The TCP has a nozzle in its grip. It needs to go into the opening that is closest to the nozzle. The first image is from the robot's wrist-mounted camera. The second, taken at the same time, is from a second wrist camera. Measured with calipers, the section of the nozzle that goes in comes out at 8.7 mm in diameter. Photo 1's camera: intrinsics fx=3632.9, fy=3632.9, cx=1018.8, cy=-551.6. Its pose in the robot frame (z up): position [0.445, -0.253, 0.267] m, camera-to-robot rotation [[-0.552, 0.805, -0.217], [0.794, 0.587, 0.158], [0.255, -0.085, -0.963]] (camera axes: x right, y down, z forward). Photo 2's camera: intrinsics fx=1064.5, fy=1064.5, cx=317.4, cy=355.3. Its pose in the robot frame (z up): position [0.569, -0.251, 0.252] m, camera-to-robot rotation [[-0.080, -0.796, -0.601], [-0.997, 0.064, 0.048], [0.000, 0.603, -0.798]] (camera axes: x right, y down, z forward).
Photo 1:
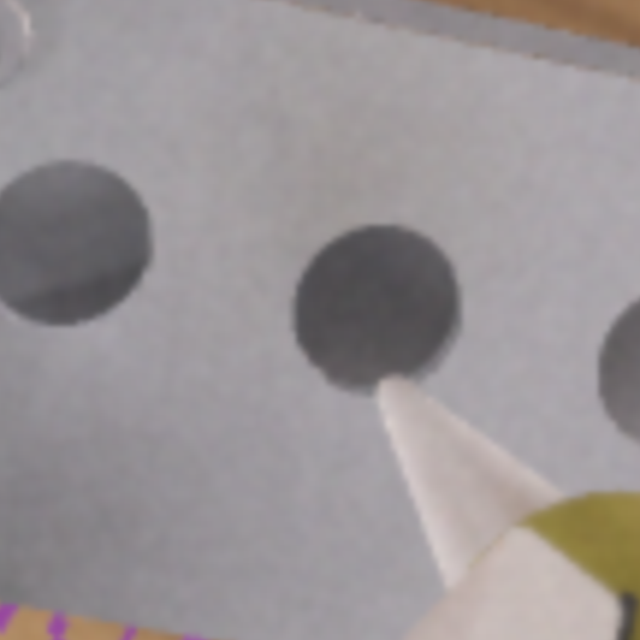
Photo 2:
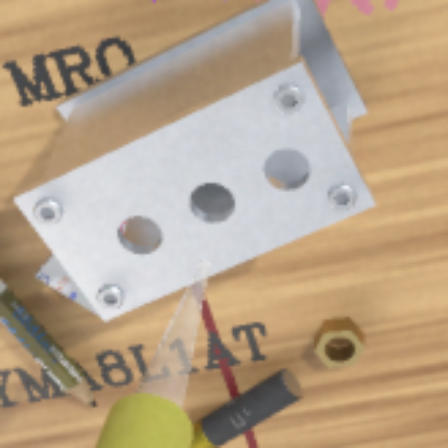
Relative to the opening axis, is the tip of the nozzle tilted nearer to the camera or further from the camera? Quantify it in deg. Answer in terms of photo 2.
Nearer, 1°
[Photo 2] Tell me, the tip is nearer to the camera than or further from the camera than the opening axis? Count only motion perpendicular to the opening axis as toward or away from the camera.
Nearer
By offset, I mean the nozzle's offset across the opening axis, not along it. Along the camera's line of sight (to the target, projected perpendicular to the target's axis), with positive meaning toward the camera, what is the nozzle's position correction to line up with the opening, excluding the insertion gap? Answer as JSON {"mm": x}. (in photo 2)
{"mm": -1.4}
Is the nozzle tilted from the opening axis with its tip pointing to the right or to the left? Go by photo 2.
Right
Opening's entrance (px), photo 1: (378, 310)
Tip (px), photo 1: (393, 393)
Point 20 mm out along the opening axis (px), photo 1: (411, 364)
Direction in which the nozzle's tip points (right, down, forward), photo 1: [-0.33, 0.02, 0.94]
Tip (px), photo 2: (205, 263)
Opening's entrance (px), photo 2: (212, 203)
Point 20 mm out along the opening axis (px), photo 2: (204, 252)
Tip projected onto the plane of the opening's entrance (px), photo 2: (215, 198)
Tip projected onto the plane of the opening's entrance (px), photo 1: (353, 318)
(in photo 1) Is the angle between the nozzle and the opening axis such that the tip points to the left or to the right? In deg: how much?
Left, 4°
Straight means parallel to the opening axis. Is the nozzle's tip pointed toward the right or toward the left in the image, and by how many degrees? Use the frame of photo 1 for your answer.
Toward the left, 4°
